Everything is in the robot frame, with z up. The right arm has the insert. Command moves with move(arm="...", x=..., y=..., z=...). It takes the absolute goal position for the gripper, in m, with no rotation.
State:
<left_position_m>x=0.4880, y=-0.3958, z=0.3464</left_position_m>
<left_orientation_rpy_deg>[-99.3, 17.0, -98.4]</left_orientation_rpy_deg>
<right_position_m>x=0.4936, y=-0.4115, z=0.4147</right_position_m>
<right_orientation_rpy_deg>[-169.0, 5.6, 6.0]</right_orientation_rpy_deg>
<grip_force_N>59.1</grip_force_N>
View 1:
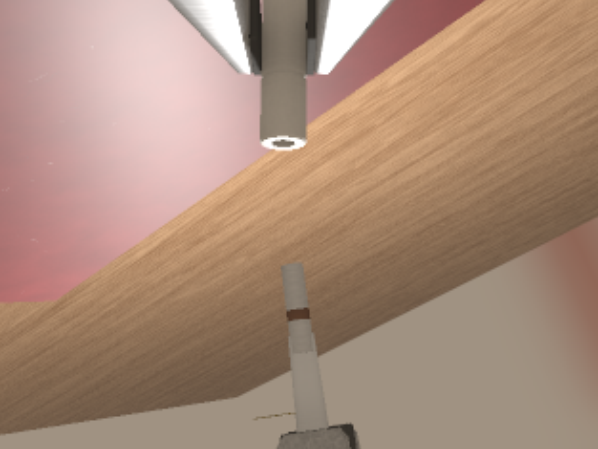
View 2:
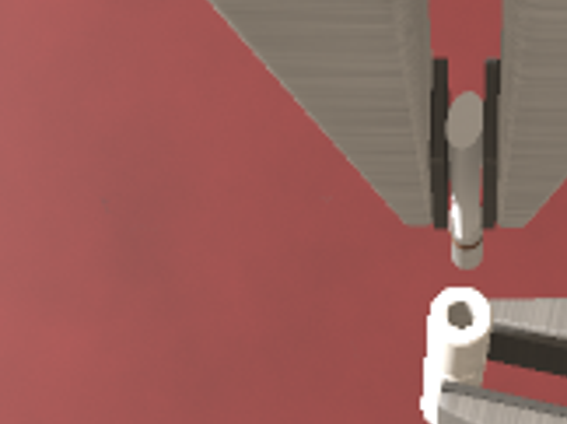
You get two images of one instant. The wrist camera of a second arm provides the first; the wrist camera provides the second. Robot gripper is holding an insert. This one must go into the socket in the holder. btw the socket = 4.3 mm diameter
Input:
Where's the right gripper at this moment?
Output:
x=0.4936, y=-0.4115, z=0.4147
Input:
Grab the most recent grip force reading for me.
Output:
59.1 N
